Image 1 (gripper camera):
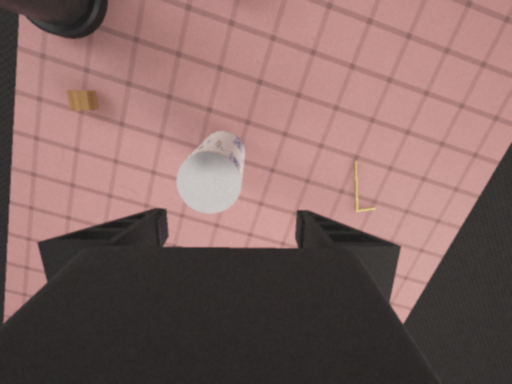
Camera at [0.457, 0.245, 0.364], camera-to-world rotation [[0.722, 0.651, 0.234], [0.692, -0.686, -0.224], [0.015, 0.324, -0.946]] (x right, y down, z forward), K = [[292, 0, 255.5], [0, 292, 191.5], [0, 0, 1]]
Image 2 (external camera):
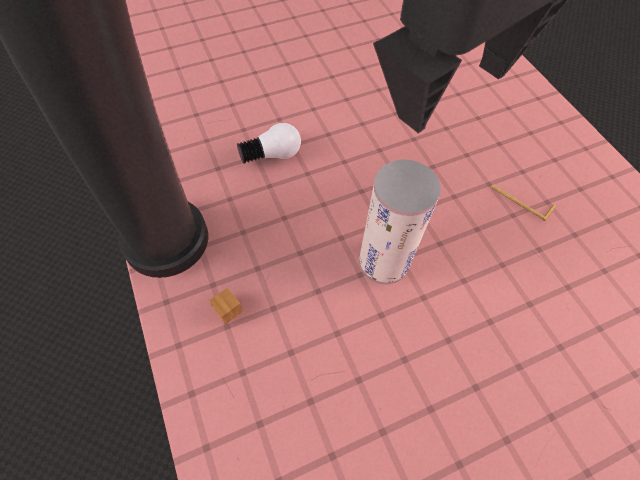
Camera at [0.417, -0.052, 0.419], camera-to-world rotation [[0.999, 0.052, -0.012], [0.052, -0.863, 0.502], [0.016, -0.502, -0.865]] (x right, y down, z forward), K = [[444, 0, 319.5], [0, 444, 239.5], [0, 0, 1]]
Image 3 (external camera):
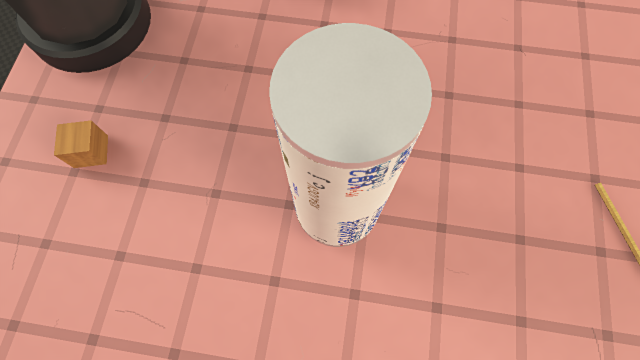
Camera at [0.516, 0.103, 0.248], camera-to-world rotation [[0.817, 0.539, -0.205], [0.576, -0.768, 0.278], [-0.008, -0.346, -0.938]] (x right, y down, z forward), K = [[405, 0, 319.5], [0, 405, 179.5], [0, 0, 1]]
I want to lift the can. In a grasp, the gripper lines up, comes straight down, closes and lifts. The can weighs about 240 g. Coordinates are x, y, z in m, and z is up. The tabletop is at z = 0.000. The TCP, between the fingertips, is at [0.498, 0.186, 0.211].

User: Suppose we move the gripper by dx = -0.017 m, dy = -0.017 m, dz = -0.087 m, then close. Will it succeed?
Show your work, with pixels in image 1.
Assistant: Open fingertips: [167, 180] and [253, 181]
Their height above the table: 0.125 m
Way in: clear.
The fingers overlap it by 0.009 m from their tips.
Width at the pads: 0.052 m
Once gripped, the pads press on it head-on.
Weight: about 240 g
Center of mass: [217, 164], 0.001 m horizontally from the middle of where it's gripped
The pads can hold that.
Answer: Yes.

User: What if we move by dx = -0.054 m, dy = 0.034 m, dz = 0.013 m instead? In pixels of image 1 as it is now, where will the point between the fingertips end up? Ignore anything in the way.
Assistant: [194, 112]

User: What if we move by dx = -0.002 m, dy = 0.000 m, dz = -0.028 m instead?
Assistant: [232, 203]

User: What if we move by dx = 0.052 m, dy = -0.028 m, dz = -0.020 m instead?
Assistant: [261, 283]

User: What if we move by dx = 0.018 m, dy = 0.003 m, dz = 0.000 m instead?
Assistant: [257, 239]

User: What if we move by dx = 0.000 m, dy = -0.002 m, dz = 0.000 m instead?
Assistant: [229, 225]

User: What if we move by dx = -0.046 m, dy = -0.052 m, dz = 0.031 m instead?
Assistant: [83, 263]

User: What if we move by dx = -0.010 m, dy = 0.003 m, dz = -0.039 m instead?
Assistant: [228, 187]
